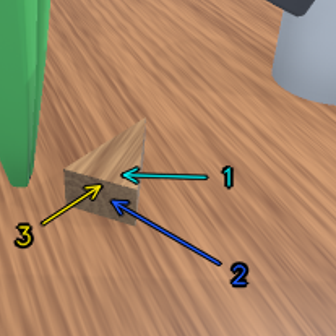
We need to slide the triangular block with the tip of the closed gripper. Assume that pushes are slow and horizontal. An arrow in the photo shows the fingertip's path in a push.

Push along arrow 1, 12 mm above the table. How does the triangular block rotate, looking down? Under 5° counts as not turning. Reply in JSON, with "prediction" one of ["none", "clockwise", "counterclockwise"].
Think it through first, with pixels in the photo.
The push goes from (205, 177) to (123, 175).
In the photo, it goes mostly left.
The center of mass is at (116, 174).
The push's line passes through the center of mass.
Pushing left, through the center of mass, slides it with almost no turn.
Answer: {"prediction": "none"}
